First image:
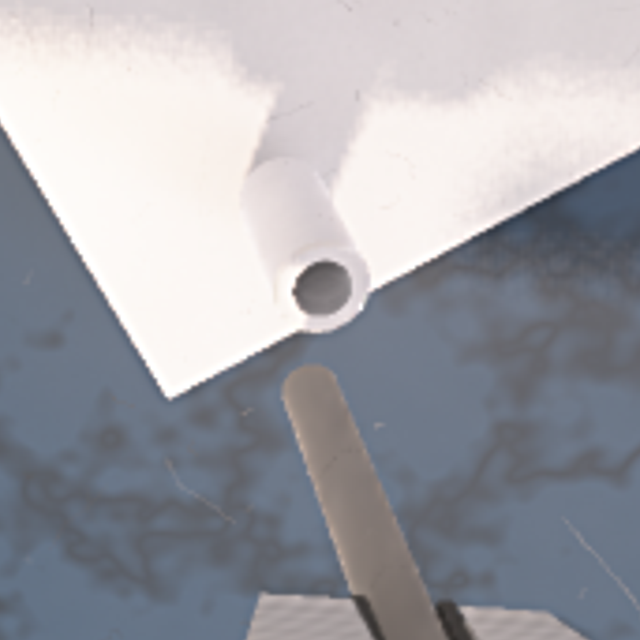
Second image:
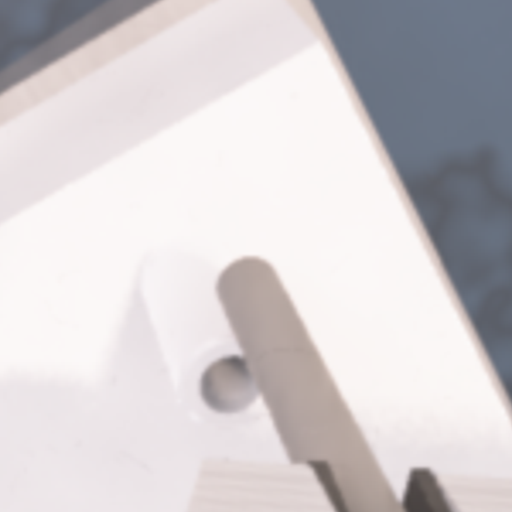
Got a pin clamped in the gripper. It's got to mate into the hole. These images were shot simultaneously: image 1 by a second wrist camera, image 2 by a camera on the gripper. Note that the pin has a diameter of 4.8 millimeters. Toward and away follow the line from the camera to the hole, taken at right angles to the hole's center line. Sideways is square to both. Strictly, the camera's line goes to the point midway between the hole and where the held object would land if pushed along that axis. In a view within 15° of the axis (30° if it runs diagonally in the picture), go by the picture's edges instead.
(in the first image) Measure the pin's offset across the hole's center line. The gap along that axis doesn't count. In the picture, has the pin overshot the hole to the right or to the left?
It has overshot to the left.
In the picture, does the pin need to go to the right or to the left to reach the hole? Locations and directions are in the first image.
It needs to go to the right.
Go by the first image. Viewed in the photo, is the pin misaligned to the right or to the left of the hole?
Left
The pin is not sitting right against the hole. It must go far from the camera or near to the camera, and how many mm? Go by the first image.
Near to the camera, by 7.6 mm.
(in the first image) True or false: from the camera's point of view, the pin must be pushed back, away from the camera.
False
